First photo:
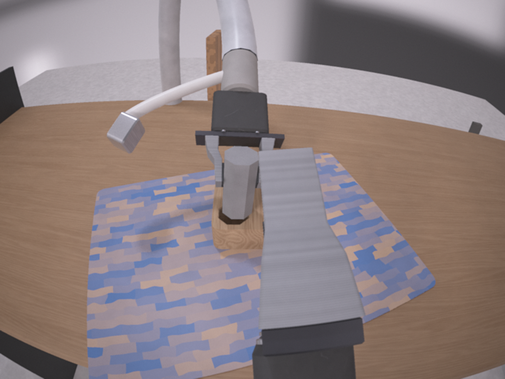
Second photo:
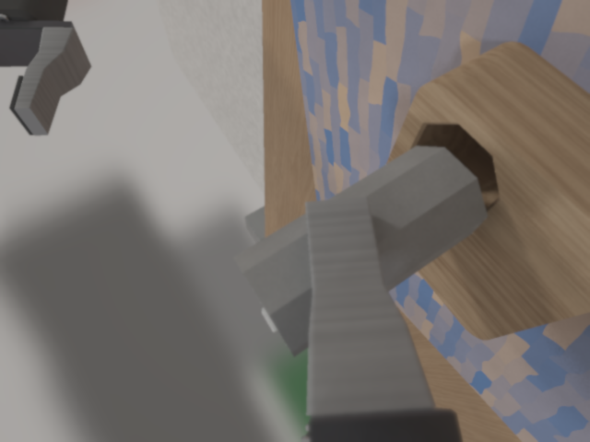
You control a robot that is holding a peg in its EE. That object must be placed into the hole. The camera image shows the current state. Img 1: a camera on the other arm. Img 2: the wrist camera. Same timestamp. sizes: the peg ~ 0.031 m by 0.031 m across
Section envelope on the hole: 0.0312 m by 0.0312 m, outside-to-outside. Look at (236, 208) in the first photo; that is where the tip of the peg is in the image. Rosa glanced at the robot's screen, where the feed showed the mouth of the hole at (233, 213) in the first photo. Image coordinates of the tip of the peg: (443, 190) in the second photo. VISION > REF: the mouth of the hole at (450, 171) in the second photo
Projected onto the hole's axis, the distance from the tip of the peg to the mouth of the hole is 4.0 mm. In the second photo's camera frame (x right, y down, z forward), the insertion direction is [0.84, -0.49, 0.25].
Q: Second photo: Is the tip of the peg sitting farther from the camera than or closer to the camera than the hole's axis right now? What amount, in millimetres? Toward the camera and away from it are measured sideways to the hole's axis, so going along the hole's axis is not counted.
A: 3 mm farther
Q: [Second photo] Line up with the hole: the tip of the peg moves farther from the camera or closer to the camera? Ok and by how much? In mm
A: 3 mm closer
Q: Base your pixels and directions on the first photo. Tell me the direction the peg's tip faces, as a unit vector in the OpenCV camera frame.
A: [-0.09, 0.77, 0.63]
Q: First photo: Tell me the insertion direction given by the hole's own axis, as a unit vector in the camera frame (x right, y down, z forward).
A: [-0.04, 0.77, 0.64]
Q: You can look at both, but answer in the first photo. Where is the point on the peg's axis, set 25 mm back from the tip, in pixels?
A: (238, 190)
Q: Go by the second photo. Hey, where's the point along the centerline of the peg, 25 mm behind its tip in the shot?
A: (382, 229)
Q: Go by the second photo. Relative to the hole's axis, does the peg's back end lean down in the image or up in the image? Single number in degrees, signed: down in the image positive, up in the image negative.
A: 1
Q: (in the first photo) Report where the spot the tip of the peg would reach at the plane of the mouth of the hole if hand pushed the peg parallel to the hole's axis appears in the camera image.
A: (236, 211)
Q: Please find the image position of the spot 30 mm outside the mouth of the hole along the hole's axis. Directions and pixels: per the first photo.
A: (233, 192)
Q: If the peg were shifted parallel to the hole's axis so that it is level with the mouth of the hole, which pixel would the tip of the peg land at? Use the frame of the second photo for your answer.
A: (452, 184)
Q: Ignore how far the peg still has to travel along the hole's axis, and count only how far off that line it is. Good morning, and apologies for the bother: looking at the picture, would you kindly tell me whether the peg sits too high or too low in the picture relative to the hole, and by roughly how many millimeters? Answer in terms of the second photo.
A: Too low, by 4 mm
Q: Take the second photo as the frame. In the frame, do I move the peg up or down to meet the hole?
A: up
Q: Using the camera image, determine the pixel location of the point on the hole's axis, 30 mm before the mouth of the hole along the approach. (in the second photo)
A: (376, 216)
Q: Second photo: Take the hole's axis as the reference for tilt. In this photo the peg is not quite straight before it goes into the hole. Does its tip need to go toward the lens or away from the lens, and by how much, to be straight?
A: Away from the lens, 3°
